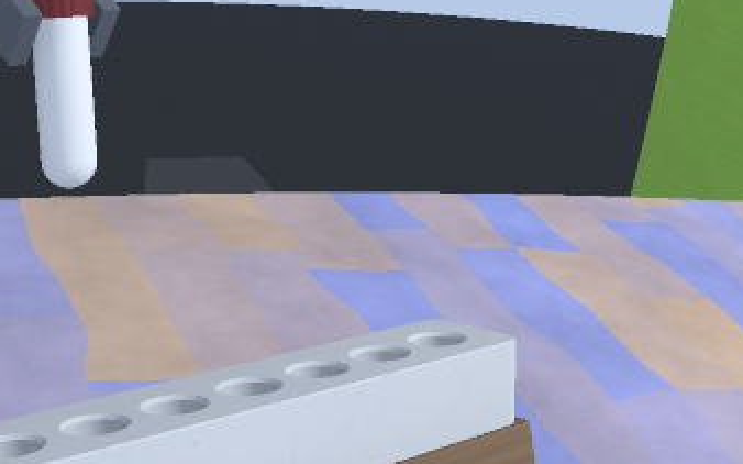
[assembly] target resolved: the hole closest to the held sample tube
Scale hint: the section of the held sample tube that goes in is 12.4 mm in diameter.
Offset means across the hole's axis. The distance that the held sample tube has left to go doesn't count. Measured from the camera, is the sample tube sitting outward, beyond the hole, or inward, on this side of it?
Outward

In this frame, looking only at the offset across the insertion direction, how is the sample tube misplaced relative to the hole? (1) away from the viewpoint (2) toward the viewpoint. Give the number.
1

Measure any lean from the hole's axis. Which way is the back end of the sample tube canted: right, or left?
It's canted right.

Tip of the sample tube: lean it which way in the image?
Right

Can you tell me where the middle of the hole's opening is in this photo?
[94, 424]

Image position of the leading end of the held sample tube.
[71, 187]

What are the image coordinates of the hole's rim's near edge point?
[95, 434]

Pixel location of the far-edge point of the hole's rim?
[93, 415]

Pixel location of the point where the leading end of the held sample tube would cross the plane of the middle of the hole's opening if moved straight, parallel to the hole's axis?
[94, 419]

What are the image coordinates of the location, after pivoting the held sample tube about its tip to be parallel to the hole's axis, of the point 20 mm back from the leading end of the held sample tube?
[61, 98]

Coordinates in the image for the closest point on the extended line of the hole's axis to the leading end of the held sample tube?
[70, 188]
